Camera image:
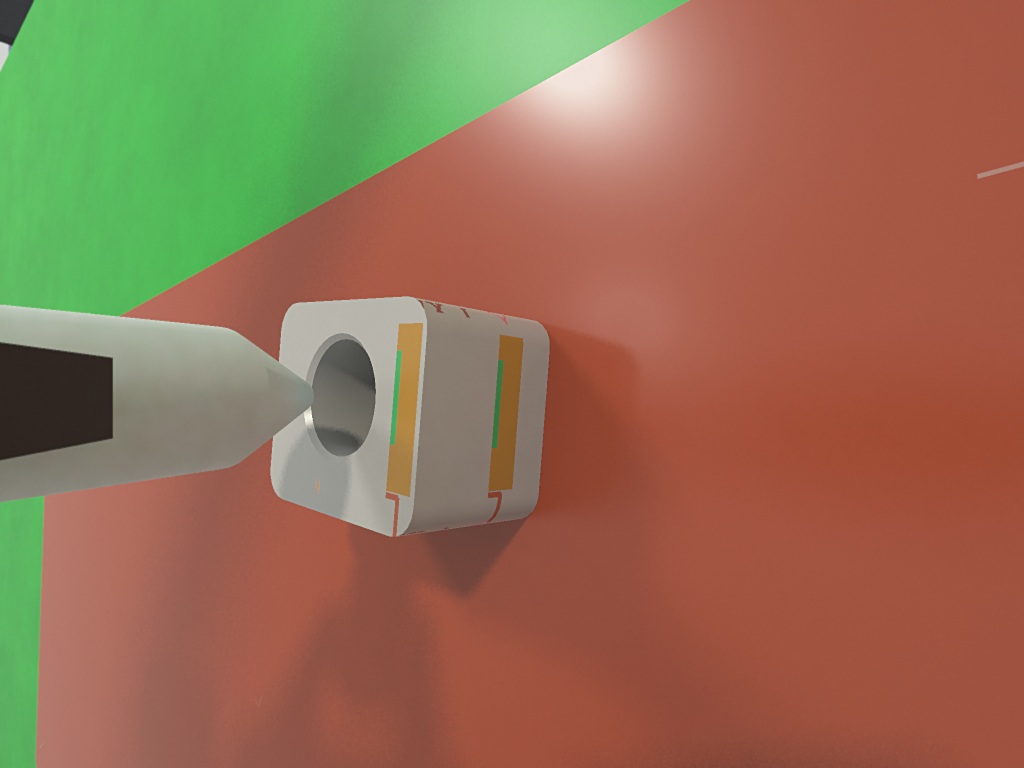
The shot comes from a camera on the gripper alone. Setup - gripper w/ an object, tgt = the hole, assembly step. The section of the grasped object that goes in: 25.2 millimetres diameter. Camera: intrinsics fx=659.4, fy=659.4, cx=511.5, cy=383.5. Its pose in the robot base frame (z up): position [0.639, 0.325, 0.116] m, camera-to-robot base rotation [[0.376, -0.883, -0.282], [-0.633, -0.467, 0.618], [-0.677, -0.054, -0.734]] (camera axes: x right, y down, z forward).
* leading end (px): (301, 395)
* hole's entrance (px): (337, 397)
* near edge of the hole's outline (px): (372, 399)
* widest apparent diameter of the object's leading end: 30 px
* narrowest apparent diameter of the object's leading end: 24 px
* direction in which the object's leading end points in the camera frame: [0.38, 0.00, 0.92]
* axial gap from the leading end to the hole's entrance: 8.5 mm
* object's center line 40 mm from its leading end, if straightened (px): (79, 385)
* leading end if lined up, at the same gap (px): (301, 395)
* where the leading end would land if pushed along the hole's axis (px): (337, 397)
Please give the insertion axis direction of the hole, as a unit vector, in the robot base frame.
[0.00, 0.00, -1.00]
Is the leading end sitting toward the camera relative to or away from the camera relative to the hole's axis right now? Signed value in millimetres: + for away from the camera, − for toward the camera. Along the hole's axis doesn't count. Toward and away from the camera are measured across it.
0.0
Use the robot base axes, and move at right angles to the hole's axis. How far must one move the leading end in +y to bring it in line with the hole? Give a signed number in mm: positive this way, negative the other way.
0.0
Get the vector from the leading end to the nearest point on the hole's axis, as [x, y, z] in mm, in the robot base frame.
[0.0, 0.0, 0.0]
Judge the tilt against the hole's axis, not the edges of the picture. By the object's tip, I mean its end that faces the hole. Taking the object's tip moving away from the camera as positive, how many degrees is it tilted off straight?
20°
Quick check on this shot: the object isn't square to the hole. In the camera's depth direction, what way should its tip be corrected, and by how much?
Toward the camera, 20°
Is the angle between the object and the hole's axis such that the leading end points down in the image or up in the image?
up
